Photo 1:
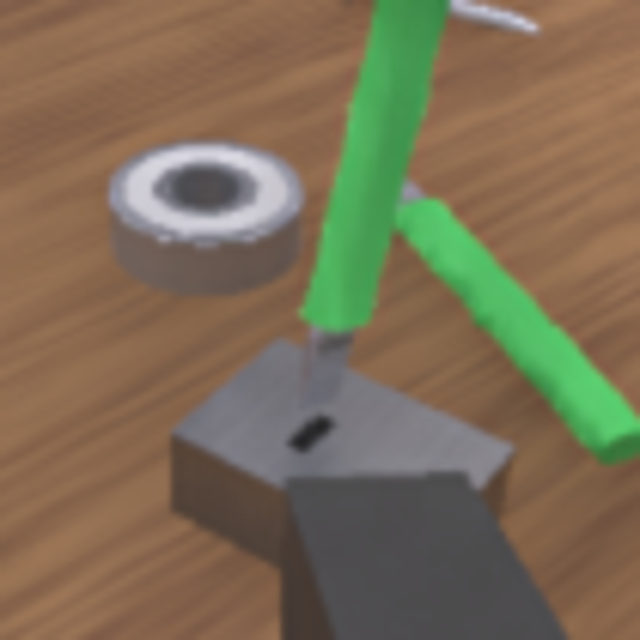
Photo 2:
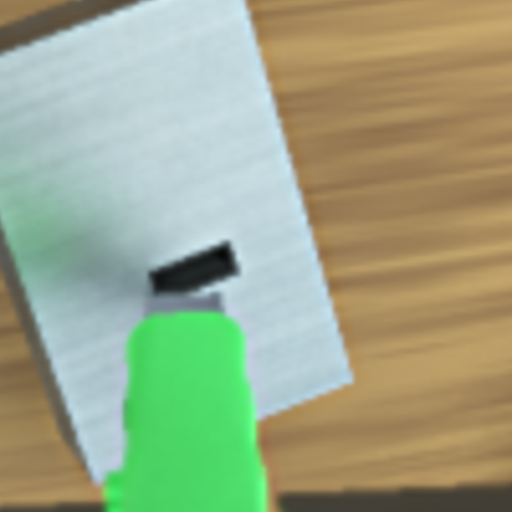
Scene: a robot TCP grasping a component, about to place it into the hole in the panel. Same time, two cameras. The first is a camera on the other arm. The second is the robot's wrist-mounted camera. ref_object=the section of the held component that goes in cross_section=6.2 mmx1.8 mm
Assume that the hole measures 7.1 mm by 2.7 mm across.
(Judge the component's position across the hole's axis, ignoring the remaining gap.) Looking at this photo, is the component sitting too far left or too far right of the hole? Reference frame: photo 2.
It's sitting too far left.

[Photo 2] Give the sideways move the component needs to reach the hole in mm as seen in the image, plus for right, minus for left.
+2 mm

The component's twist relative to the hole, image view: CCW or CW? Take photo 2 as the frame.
CW

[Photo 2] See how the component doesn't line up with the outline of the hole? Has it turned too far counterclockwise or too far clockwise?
clockwise

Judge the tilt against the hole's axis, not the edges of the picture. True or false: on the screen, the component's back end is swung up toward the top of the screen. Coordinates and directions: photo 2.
False

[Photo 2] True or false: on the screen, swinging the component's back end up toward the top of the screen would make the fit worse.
False

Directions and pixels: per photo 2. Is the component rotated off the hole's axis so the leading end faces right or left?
right

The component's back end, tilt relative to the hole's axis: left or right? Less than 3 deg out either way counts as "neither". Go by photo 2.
left

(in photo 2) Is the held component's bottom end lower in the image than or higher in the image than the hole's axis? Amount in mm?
2 mm lower

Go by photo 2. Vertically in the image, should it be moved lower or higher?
Higher
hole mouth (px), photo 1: x=311, y=433
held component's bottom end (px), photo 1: x=314, y=402
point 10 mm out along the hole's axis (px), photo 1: x=316, y=371
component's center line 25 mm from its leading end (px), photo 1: x=360, y=219
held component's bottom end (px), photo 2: x=184, y=304
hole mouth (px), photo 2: x=193, y=272
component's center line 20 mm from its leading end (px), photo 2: x=187, y=386
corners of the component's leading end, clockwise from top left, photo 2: x=145, y=295, x=222, y=291, x=223, y=313, x=146, y=317
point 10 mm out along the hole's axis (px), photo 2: x=228, y=300
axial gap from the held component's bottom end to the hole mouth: 3 mm
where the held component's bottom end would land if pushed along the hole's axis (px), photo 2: x=174, y=296
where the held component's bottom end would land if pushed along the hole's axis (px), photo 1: x=312, y=420
